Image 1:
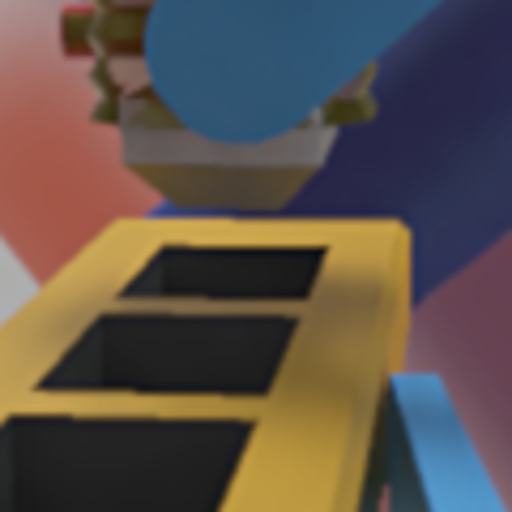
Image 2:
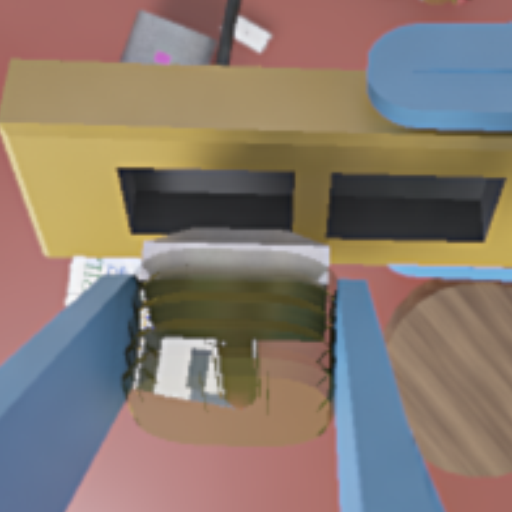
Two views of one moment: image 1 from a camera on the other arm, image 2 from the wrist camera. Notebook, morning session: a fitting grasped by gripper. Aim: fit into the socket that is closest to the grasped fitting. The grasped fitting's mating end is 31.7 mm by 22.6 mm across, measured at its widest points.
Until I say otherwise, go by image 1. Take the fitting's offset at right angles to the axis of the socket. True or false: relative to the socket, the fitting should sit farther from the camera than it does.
True

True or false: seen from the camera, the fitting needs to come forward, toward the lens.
False

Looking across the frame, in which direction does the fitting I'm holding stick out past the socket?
To the right.
